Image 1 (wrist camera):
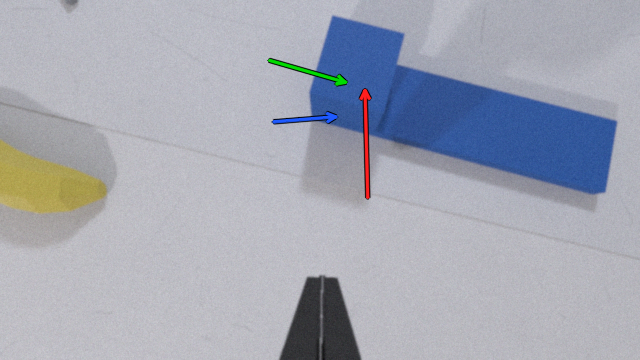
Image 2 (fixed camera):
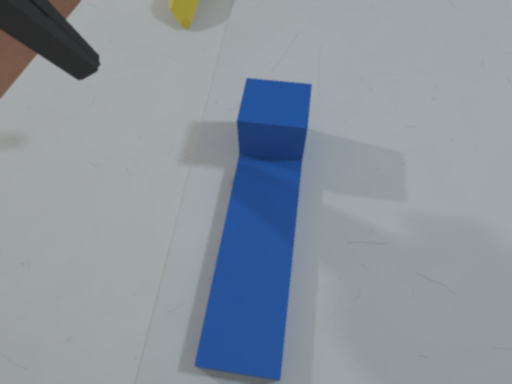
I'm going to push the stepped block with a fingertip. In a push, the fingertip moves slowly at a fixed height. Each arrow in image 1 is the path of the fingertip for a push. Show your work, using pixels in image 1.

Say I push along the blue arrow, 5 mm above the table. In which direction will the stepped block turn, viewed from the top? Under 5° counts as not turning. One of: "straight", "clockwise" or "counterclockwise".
Center of mass: [419, 103]
Path: [273, 121] to [335, 116]
Looking along the push, its line passes 1 mm right of the center of mass.
That leaves almost no lever to turn it.
Answer: straight
